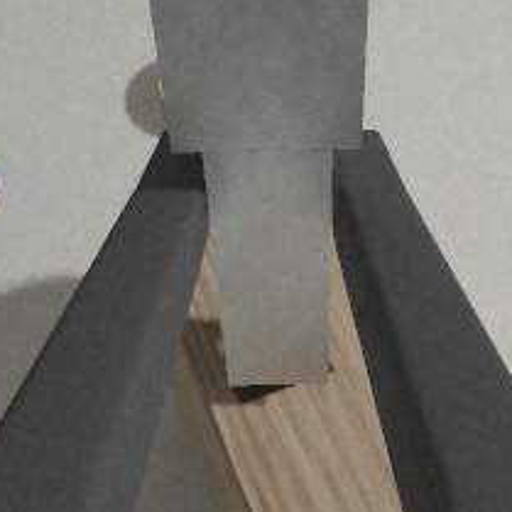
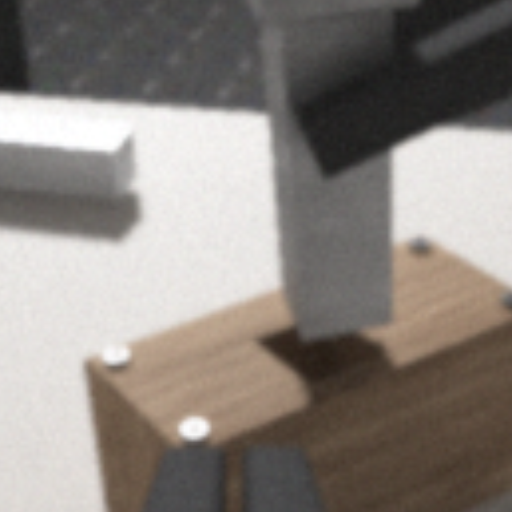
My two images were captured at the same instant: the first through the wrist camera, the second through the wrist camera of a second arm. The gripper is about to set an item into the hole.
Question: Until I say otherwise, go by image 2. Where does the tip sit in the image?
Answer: (335, 307)

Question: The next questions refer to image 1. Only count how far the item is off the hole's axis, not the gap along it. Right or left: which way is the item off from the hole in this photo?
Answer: It's off to the right.

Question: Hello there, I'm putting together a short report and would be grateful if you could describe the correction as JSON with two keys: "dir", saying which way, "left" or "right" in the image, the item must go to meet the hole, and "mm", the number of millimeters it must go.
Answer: {"dir": "left", "mm": 2.1}

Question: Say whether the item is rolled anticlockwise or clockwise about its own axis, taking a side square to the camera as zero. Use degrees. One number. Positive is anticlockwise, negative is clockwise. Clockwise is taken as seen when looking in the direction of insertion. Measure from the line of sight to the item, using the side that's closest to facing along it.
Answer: -2

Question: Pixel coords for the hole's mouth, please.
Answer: (268, 347)

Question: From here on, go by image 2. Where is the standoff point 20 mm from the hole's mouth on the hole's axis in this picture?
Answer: (320, 263)

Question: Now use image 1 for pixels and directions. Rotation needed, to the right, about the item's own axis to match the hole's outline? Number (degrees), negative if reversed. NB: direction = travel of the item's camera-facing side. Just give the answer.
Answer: 22

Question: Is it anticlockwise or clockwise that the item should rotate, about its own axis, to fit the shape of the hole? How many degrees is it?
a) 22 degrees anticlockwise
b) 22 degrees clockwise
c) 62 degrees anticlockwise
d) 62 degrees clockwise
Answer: a

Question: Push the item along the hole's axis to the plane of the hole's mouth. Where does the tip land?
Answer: (278, 363)

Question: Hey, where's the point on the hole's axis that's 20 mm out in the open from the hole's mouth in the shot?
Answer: (268, 293)

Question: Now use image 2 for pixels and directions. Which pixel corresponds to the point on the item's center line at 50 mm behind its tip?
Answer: (326, 80)

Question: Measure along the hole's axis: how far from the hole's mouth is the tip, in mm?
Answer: 7.9 mm

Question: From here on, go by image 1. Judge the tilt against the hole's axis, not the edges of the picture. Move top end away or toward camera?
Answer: toward

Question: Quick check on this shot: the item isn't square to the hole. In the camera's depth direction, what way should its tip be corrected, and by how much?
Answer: Away from the camera, 3°

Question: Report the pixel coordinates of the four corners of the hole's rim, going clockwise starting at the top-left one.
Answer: (208, 324), (293, 295), (331, 370), (241, 402)

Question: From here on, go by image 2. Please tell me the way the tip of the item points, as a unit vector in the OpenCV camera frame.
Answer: [0.09, 0.73, 0.67]

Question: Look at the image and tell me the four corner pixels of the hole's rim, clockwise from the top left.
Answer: (256, 340), (329, 312), (385, 351), (309, 382)

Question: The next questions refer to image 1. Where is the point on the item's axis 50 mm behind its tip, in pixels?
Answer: (270, 168)

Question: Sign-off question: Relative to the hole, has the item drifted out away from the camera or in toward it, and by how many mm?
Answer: In toward the camera, 3.8 mm

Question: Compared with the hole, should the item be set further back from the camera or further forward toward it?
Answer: Further back

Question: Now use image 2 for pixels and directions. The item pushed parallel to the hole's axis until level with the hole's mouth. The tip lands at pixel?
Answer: (335, 338)

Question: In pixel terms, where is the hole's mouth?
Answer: (320, 345)

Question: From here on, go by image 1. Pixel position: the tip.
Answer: (278, 343)

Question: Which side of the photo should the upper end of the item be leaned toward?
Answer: The right.
